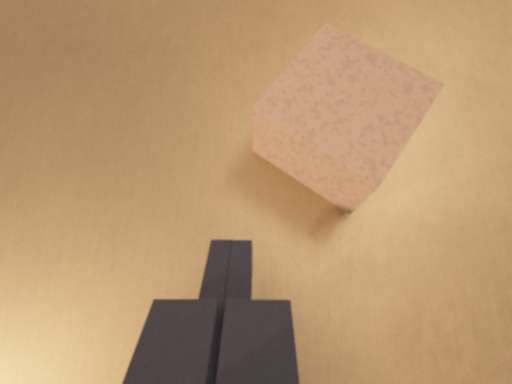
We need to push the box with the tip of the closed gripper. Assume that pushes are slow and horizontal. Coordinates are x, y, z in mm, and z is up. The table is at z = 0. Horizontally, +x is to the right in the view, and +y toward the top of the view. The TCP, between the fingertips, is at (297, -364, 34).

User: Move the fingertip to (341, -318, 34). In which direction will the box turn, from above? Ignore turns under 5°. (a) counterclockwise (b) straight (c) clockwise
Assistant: a
